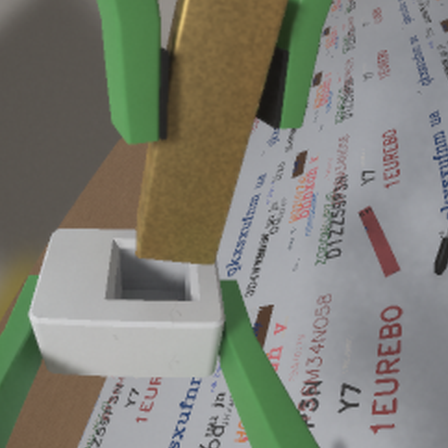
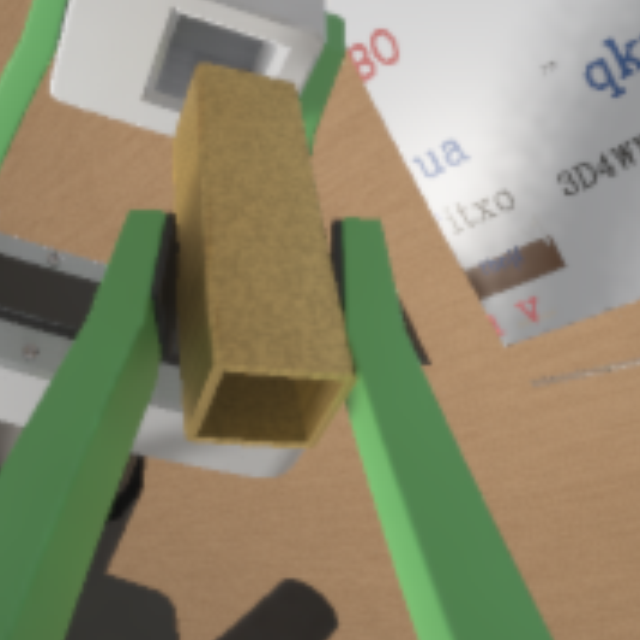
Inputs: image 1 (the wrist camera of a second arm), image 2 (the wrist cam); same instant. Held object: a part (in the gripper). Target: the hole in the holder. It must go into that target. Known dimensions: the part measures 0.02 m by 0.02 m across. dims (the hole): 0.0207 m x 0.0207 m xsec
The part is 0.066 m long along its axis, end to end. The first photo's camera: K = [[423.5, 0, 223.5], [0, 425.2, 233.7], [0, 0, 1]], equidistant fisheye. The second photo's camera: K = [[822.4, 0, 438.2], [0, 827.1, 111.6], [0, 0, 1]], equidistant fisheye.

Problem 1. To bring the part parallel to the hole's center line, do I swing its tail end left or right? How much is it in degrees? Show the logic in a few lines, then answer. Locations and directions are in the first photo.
Leading end at (173, 238)
50 mm back along its center line: (216, 47)
If it were straight, that would be at (187, 47)
The difference has a component of 29.4 px right
At about 4.78 px/mm, that's 29.4 / 4.78 = 6.2 mm
Its tail end leans asin(6.2 / 50) = 7° that way, so its leading end points left
Answer: 7° left
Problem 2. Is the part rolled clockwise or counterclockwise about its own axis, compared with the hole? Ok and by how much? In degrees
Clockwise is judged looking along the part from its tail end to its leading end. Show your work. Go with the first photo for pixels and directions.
Across its leading end, its midline runs from (136, 234) to (210, 242)
Matched to the hole, that would run from (136, 233) to (210, 243)
So it's rolled about 2° counterclockwise
Answer: 2° counterclockwise
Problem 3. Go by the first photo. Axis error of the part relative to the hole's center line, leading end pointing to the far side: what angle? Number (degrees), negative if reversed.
-5
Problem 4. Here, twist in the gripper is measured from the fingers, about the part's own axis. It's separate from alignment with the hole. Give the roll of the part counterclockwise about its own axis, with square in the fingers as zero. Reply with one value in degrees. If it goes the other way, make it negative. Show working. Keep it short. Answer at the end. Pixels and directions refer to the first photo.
Across its leading end, its midline runs from (136, 234) to (210, 242)
Square in the fingers, that would run from (137, 241) to (207, 235)
So it's rolled about 18° clockwise
Answer: -18
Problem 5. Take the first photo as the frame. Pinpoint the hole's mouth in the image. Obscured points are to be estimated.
(153, 267)
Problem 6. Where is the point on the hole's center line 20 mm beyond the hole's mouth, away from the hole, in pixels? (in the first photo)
(154, 208)
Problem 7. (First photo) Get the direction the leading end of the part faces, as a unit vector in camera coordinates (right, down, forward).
[-0.23, 0.82, 0.53]
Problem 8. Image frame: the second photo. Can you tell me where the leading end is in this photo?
(233, 113)
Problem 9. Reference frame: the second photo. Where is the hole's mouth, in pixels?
(212, 74)
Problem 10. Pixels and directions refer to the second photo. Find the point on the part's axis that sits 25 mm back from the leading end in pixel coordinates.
(242, 204)
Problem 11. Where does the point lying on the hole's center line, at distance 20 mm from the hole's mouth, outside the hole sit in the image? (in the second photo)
(200, 141)
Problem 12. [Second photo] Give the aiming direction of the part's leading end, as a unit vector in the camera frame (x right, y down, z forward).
[-0.25, -0.61, 0.75]
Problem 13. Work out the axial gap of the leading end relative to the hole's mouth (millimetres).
10.2
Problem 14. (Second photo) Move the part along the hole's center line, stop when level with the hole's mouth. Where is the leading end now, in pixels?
(238, 80)
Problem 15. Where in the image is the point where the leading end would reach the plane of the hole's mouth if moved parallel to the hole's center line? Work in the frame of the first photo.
(172, 266)
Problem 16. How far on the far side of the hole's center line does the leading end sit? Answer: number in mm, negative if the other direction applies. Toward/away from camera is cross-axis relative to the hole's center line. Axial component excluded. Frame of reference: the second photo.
+0.5
